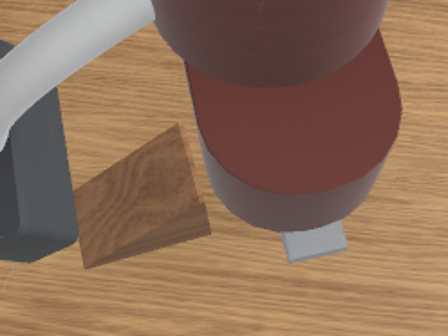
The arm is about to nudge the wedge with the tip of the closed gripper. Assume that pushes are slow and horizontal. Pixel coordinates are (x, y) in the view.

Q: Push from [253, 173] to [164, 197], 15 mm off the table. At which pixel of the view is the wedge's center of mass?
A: [154, 198]

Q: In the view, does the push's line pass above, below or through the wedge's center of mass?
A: Through it

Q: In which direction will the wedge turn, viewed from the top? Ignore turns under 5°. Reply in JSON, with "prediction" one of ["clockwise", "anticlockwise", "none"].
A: {"prediction": "none"}
